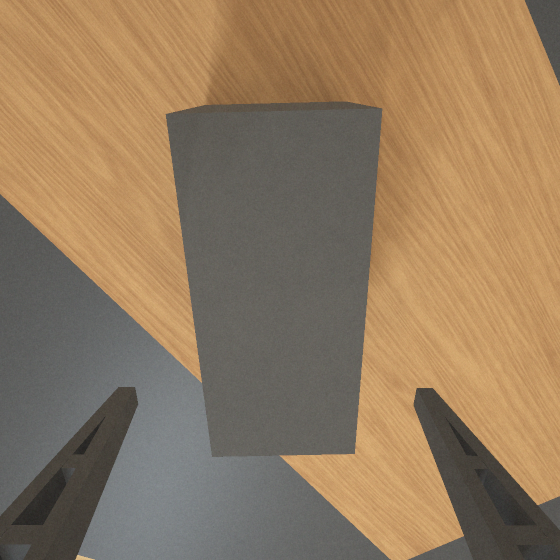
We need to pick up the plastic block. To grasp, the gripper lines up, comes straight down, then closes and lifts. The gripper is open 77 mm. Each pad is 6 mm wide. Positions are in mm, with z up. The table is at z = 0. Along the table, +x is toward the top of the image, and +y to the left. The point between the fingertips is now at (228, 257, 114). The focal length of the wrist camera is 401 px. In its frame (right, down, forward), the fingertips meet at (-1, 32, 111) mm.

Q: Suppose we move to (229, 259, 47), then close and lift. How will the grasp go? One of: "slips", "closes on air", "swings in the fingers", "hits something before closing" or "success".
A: success
